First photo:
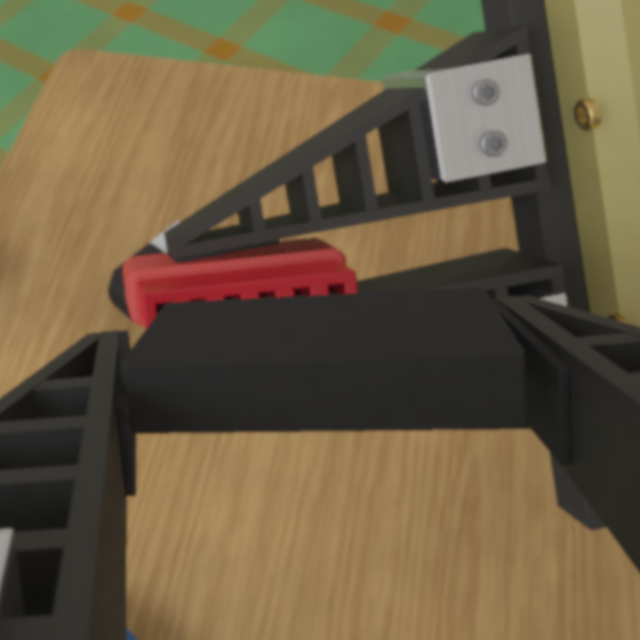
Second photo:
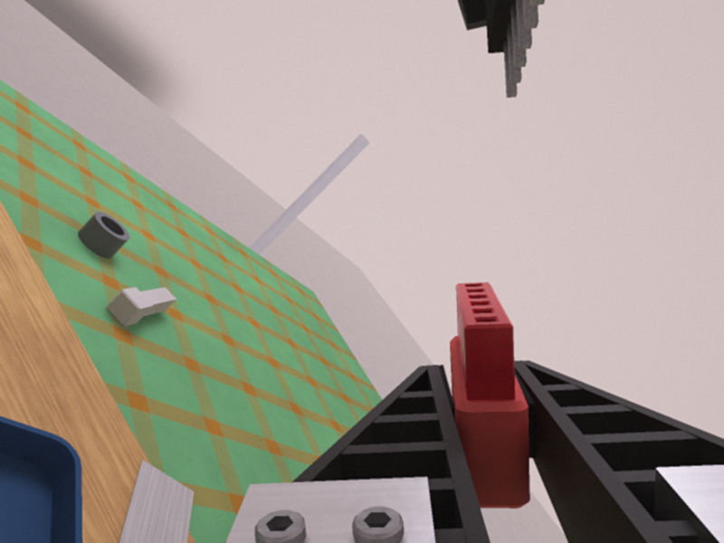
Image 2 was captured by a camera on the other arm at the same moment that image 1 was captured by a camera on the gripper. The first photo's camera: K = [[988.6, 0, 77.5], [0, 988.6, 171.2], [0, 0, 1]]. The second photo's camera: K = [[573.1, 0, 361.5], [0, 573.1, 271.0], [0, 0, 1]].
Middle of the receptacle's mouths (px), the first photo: (251, 302)
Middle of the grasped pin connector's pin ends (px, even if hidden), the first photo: (322, 304)
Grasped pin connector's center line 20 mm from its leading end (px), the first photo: (318, 354)
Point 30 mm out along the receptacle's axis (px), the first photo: (299, 356)
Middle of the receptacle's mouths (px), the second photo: (479, 299)
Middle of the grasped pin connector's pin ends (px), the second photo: (522, 55)
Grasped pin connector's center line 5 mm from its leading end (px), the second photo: (520, 21)
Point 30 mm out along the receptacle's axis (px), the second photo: (471, 94)
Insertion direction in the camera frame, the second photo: [0.06, 0.99, 0.14]
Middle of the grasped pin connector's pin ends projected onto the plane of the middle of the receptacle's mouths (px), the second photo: (528, 301)
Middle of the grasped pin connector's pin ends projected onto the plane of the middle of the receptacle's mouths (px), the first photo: (262, 254)

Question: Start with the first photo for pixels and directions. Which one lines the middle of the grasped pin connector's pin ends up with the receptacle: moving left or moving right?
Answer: Left

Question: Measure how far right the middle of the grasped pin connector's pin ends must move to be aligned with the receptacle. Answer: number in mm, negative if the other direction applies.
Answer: -1

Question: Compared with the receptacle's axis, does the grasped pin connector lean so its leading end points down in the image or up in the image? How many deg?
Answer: 1° up

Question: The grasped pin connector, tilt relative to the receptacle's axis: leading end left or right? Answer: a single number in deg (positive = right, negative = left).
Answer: 16

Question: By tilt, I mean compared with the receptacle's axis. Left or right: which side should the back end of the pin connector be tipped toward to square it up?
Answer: Right

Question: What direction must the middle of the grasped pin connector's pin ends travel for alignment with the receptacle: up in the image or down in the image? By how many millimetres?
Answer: 7 mm down
